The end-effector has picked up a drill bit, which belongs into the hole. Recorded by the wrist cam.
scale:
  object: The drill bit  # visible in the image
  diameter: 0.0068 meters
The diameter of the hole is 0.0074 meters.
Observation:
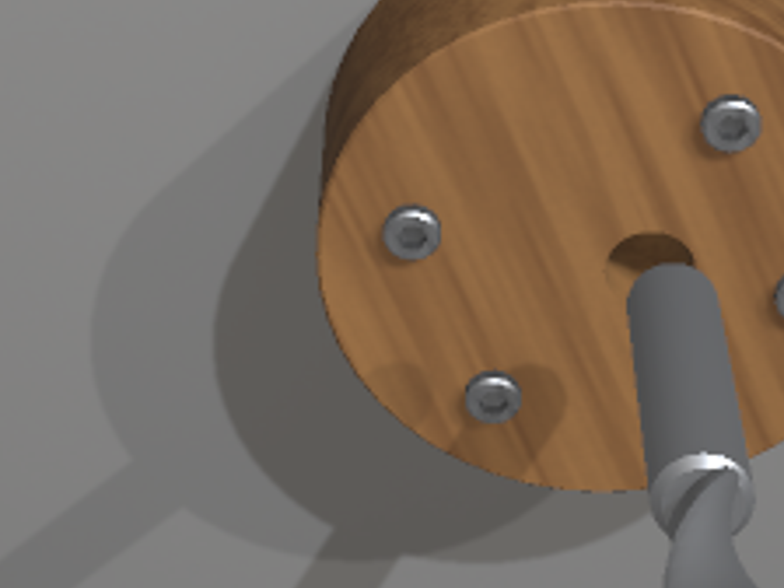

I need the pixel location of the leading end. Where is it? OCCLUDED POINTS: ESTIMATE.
(671, 300)

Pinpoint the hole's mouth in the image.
(650, 270)

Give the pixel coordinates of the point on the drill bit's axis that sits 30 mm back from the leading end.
(704, 513)

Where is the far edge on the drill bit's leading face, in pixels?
(676, 332)

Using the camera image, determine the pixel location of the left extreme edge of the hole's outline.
(604, 275)

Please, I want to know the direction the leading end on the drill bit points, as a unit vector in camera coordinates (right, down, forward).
[0.05, -0.33, 0.94]

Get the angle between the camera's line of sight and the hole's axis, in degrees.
34°

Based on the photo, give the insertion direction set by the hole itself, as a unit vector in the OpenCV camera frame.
[0.04, -0.45, 0.89]

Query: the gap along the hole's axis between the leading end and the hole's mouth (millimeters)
16.3 mm

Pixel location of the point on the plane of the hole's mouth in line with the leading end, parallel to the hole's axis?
(656, 184)

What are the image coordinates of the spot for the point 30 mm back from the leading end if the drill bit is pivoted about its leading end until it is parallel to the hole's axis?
(707, 564)

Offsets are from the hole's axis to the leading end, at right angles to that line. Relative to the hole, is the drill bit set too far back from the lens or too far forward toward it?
Too far forward toward the lens, 8.2 mm.

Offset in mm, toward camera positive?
8.2 mm

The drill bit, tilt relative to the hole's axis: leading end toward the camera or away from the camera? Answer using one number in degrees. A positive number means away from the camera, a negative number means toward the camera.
8

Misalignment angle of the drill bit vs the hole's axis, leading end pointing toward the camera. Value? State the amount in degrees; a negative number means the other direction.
-8
